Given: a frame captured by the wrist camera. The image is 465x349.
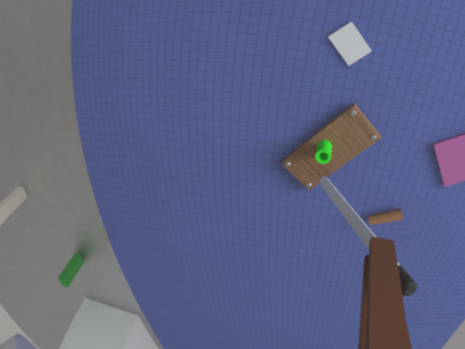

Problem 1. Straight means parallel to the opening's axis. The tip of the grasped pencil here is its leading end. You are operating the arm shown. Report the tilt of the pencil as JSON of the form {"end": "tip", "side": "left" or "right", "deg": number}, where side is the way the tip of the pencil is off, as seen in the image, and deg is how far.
{"end": "tip", "side": "left", "deg": 17.4}
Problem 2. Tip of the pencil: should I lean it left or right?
Right.
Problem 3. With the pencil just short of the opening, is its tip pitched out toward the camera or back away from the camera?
Back away from the camera
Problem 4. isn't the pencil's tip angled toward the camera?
no
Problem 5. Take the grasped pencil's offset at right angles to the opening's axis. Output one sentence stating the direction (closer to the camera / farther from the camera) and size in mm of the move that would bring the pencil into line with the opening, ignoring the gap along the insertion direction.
Move it 5.3 mm farther from the camera.
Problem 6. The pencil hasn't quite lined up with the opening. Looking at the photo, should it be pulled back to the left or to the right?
It should be pulled back to the right.
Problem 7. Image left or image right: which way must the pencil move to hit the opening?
Image right
